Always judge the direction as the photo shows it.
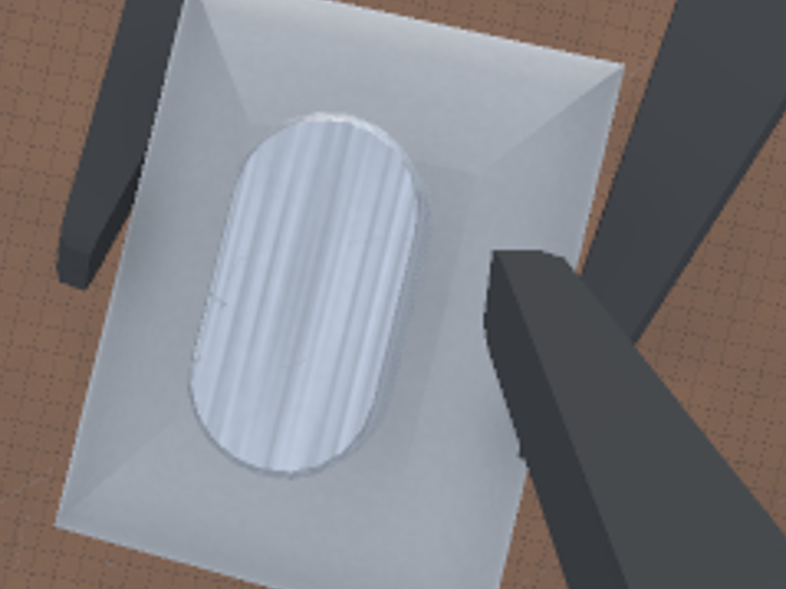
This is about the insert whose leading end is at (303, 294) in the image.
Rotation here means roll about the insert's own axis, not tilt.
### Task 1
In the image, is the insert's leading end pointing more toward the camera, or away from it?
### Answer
toward
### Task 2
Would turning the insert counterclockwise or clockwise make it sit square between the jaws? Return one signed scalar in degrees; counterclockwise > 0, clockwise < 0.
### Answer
-6
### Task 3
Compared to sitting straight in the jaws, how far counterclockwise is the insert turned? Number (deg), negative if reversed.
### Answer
6
